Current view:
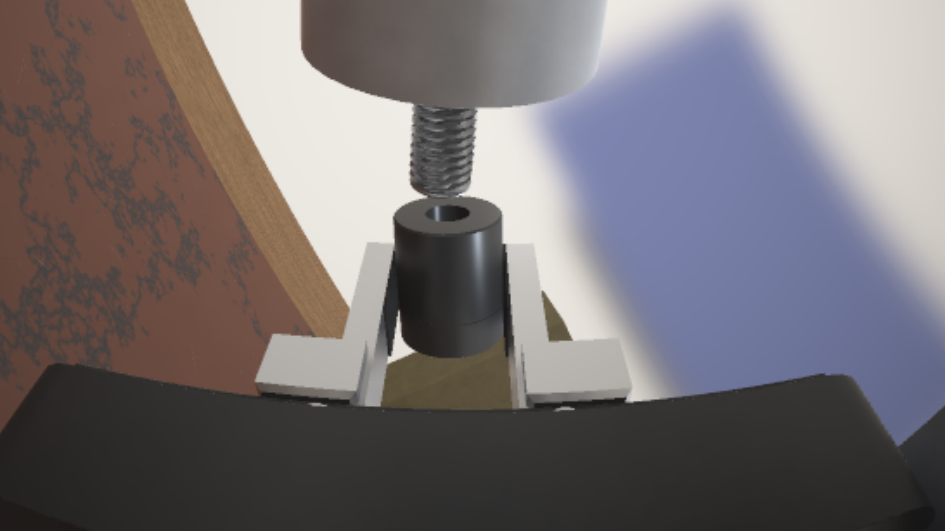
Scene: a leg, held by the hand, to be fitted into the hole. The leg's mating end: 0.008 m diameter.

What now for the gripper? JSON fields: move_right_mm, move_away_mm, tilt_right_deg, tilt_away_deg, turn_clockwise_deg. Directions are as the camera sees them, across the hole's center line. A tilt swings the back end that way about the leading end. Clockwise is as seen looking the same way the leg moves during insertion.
{"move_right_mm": 1.0, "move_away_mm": 41.1, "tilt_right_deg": -5, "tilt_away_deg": 14, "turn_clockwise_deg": 0}

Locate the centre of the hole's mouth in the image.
(447,213)

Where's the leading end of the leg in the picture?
(439,183)

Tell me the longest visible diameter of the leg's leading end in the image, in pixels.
61

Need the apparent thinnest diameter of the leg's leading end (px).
32

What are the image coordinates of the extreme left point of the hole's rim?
(425,213)

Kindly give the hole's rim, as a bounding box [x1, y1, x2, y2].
[425, 205, 470, 221]

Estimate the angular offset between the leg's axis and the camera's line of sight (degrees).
58

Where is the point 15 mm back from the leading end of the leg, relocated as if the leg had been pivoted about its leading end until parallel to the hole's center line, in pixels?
(436,65)

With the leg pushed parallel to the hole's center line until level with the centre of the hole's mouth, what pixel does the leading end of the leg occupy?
(445,320)
